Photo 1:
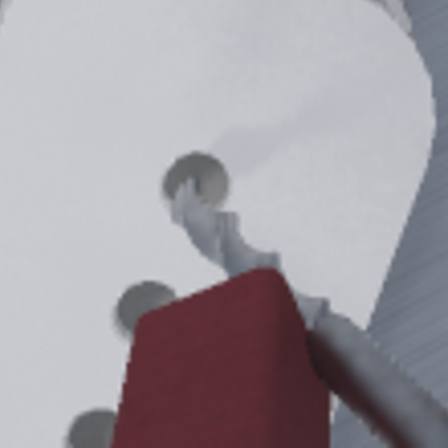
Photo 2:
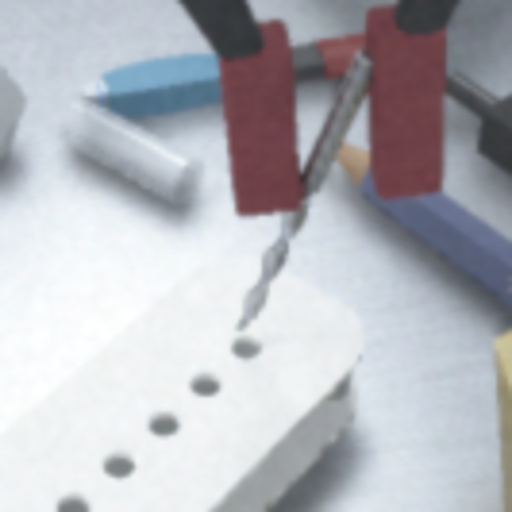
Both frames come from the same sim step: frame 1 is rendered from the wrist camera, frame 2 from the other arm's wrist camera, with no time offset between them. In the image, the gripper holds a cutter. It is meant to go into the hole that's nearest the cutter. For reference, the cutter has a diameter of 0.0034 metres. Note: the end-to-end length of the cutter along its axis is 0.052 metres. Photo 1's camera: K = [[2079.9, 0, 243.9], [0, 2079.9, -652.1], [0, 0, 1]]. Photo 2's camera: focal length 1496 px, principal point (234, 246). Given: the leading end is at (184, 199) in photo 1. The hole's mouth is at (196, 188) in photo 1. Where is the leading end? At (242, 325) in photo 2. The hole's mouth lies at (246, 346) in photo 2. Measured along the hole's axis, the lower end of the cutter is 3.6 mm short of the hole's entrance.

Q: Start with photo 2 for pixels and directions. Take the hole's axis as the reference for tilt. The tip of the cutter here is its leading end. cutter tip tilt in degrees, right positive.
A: -18
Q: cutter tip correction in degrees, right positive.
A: 18
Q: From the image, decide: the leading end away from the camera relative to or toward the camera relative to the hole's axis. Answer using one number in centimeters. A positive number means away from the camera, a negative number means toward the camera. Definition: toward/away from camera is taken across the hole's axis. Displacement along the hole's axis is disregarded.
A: 0.10
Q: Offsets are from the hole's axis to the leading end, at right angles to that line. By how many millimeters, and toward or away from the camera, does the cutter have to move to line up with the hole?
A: 1.0 mm toward the camera.
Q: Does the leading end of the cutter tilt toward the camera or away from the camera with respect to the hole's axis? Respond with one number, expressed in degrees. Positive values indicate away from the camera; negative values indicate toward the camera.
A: -1
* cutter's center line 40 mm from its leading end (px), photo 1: (413, 425)
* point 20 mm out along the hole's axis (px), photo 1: (200, 324)
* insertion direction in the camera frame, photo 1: [-0.03, -0.01, 1.00]
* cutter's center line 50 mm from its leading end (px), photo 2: (365, 64)
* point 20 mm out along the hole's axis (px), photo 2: (248, 250)
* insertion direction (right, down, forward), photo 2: [-0.01, 0.73, 0.69]
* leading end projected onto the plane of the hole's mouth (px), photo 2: (242, 341)
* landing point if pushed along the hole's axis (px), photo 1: (184, 178)
